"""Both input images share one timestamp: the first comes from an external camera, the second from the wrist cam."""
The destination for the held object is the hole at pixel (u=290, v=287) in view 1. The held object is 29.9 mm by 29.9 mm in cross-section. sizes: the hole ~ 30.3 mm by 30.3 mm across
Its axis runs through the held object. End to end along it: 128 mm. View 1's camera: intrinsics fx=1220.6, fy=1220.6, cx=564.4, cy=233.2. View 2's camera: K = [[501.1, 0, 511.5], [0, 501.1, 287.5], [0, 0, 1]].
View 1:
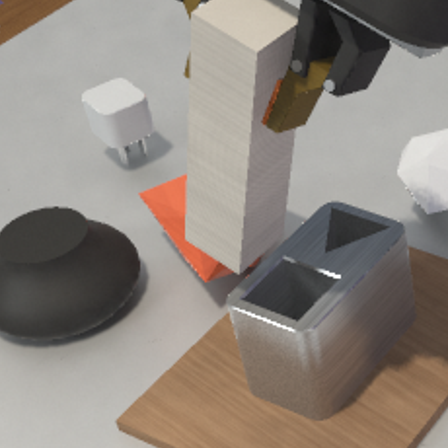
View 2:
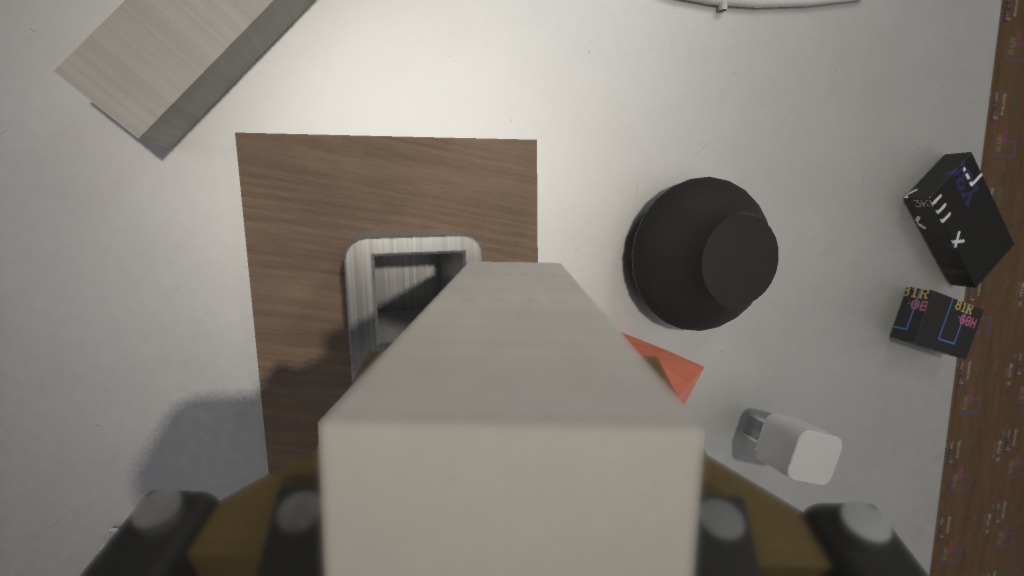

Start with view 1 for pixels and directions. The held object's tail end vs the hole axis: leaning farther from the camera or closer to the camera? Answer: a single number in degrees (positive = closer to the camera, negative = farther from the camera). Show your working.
If it were straight, the held object would be seen about 52° from end-on
It's seen about 40° from end-on
Its tail end leans 52 - 40 = 12° closer to the camera, so its tip points farther from the camera
Final answer: 12
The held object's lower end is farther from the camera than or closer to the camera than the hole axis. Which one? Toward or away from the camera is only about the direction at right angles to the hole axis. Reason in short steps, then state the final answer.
Tip at (234, 237), hole at (290, 287)
Gap along the axis ≈ 16.8 mm
Pushed straight in, it lands at (241, 265)
Its miss has a component of 31.6 px farther from the camera
Scale that way ≈ 1.44 px/mm
Offset = 31.6 / 1.44 = 21.9 mm
Final answer: farther
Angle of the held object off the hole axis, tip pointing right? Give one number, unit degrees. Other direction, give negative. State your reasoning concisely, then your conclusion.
Tip at (234, 237)
50 mm back along its center line: (240, 159)
If it were straight, that would be at (212, 145)
The difference has a component of 24.2 px right
At about 2.49 px/mm, that's 24.2 / 2.49 = 9.7 mm
Its tail end leans asin(9.7 / 50) = 11° that way, so its tip points left
Final answer: -11
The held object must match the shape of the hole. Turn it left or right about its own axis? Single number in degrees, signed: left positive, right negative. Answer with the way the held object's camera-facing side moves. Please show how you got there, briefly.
Across its tip, its midline runs from (207, 220) to (261, 254)
Matched to the hole, that would run from (207, 220) to (262, 254)
So it's rolled about 2° left
Final answer: -2
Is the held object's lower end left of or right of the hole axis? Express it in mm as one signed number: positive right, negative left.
-18.7
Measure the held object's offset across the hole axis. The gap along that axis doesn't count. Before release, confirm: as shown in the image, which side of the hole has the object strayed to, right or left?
Left
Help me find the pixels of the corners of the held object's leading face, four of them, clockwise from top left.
(184, 239), (230, 202), (283, 235), (239, 274)
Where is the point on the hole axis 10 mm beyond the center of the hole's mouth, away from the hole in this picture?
(286, 270)
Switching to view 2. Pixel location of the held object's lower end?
(514, 306)
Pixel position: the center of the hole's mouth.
(421, 298)
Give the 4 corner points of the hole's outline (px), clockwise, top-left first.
(374, 256), (463, 253), (465, 336), (379, 344)
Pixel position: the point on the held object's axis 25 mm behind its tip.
(513, 323)
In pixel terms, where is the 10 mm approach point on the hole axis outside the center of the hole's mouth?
(424, 303)
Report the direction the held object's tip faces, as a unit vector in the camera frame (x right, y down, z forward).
[0.01, -0.15, 0.99]
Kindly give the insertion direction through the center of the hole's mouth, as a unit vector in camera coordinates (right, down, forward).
[-0.28, -0.15, 0.95]
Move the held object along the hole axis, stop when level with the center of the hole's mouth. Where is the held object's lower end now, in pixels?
(501, 298)
